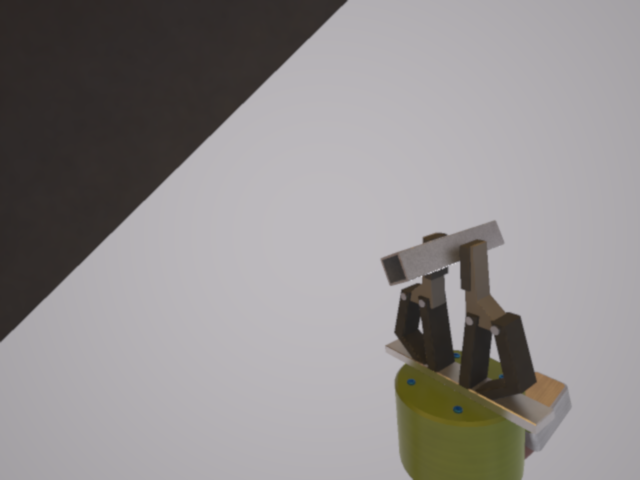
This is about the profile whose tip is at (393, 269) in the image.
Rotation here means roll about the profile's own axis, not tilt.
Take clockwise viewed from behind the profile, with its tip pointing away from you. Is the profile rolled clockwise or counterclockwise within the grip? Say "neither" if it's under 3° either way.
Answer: Clockwise

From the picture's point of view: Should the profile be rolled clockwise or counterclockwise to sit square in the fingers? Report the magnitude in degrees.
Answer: 25° clockwise

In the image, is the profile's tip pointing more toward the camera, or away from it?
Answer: Toward

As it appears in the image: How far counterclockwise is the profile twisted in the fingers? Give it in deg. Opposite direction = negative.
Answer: 25

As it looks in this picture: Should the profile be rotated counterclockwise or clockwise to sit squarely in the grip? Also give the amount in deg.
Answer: 25° clockwise
